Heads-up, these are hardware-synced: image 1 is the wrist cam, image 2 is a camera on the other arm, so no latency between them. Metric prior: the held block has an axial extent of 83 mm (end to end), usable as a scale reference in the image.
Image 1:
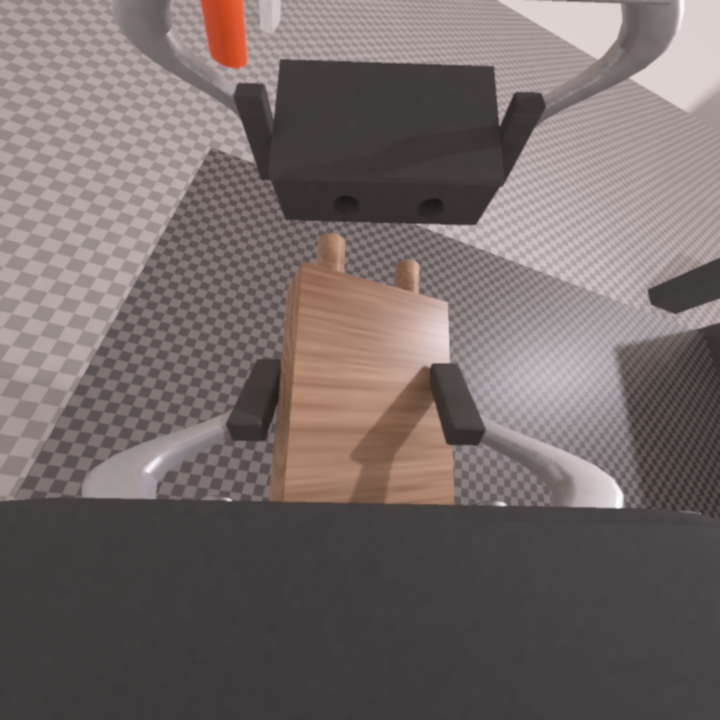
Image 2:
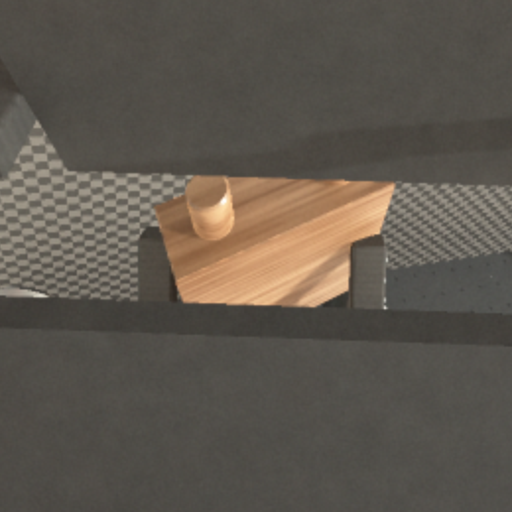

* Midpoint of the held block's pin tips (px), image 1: [371, 253]
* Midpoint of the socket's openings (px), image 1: [388, 207]
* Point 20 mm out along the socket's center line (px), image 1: [388, 258]
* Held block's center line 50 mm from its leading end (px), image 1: [368, 397]
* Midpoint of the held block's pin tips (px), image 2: [276, 161]
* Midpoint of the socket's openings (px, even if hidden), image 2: [307, 122]
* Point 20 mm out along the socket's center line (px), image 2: [304, 175]
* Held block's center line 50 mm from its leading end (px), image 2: [276, 252]
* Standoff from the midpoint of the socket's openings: 17.5 mm
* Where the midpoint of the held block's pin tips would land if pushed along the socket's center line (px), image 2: [276, 113]
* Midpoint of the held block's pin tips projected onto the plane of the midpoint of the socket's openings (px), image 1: [372, 210]
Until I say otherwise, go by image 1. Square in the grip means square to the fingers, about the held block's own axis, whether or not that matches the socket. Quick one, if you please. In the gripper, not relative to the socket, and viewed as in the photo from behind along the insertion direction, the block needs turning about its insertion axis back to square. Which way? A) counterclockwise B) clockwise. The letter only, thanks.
A
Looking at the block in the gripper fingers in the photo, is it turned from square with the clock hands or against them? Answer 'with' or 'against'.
with
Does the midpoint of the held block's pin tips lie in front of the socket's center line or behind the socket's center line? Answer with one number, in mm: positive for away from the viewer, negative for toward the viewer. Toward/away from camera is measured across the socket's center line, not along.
1.2
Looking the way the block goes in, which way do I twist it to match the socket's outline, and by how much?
Counterclockwise, 26°
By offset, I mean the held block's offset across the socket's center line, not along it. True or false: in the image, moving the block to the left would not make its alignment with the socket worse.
False
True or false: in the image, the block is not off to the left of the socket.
False
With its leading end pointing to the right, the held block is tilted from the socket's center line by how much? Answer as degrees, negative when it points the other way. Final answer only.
0
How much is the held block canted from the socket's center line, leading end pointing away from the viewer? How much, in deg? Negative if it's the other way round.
0
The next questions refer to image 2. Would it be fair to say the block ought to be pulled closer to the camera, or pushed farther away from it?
pulled
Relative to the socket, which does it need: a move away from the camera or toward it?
toward
